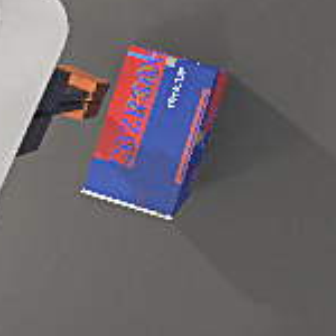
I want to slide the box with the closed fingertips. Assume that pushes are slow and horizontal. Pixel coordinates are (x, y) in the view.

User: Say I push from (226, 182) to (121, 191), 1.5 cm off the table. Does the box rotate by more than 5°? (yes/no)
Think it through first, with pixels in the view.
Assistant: In the view, it goes mostly left.
The center of mass is at (163, 125). Projected to the push's height, it's at (169, 122).
The push's line passes below the center of mass.
Pushing left, below the center of mass, turns it clockwise.
Answer: yes
